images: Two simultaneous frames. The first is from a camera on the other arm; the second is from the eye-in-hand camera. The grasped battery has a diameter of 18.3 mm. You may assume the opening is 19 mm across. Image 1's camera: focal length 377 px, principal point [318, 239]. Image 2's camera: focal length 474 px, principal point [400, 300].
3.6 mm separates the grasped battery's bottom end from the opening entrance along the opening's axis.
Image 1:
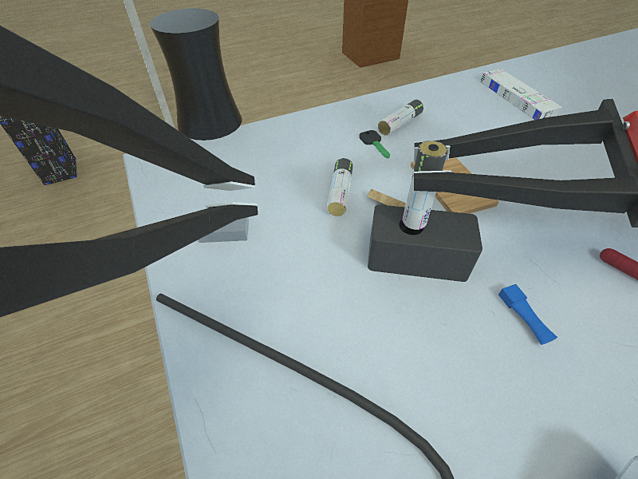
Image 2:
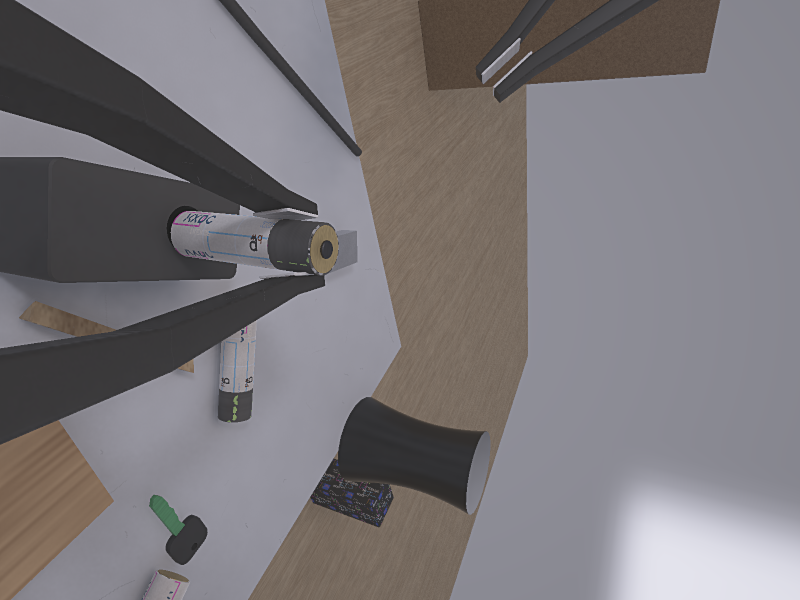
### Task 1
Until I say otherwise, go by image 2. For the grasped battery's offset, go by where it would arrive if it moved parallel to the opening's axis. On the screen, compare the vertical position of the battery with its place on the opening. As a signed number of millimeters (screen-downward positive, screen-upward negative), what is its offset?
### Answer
+2 mm

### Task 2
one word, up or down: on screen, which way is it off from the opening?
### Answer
down

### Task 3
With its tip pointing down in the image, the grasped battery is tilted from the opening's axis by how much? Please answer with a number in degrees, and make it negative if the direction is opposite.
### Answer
-1

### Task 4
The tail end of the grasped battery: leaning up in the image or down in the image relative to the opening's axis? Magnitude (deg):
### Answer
1° down

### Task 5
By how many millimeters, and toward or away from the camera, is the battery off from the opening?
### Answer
2 mm toward the camera.

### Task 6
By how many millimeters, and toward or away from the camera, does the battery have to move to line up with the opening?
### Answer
2 mm away from the camera.

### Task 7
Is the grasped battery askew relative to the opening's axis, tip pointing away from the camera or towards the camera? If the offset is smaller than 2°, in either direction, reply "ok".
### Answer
ok
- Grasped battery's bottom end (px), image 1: [414, 221]
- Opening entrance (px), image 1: [411, 225]
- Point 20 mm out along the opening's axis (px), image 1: [416, 206]
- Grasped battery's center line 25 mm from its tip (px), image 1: [420, 196]
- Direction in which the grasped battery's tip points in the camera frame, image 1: [0.00, 0.67, 0.74]
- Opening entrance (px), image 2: [187, 229]
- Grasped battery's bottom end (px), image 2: [189, 233]
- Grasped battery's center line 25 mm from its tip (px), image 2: [236, 239]
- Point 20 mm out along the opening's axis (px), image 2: [223, 232]
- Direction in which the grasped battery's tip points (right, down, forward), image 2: [-0.90, -0.14, 0.42]
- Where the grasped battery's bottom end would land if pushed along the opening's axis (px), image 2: [183, 233]
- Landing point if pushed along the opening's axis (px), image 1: [413, 224]
